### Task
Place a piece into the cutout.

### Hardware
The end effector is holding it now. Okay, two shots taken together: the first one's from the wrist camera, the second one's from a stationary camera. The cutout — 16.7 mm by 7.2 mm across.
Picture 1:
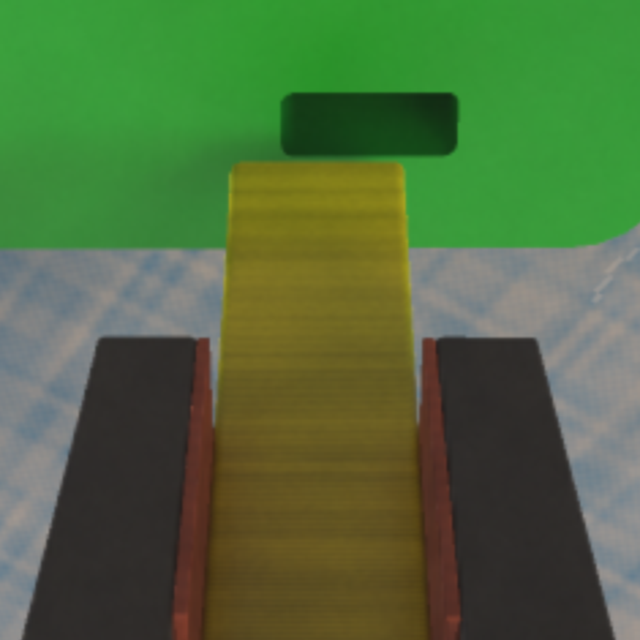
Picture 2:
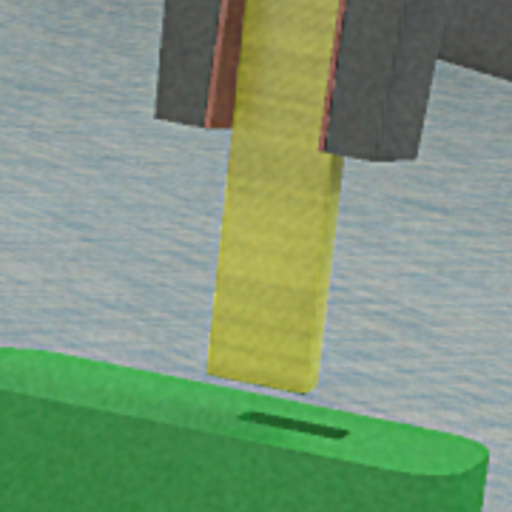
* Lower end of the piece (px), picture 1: (317, 188)
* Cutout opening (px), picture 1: (369, 124)
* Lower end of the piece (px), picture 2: (261, 381)
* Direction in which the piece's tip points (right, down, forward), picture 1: [0.07, -0.61, 0.79]
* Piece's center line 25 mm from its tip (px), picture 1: (316, 359)
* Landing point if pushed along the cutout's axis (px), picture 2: (256, 422)
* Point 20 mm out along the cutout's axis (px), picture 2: (309, 295)

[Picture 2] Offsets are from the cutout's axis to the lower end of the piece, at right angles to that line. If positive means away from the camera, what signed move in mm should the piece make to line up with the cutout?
+1.4 mm
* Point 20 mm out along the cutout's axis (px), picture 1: (373, 249)

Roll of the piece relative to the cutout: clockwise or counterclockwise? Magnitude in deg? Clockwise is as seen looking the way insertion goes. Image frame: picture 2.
0°
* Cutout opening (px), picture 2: (294, 425)

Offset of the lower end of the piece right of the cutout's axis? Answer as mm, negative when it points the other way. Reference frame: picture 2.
-5.6

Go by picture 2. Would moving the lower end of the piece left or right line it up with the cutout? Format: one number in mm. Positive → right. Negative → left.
5.6
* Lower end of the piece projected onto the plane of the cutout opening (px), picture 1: (317, 151)
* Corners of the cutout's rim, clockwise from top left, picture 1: (280, 93), (459, 91), (456, 156), (281, 156)
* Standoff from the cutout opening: 6.2 mm
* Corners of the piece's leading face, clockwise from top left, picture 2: (203, 375), (218, 368), (318, 388), (305, 396)

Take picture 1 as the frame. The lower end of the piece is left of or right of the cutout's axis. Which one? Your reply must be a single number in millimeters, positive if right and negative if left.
-5.0
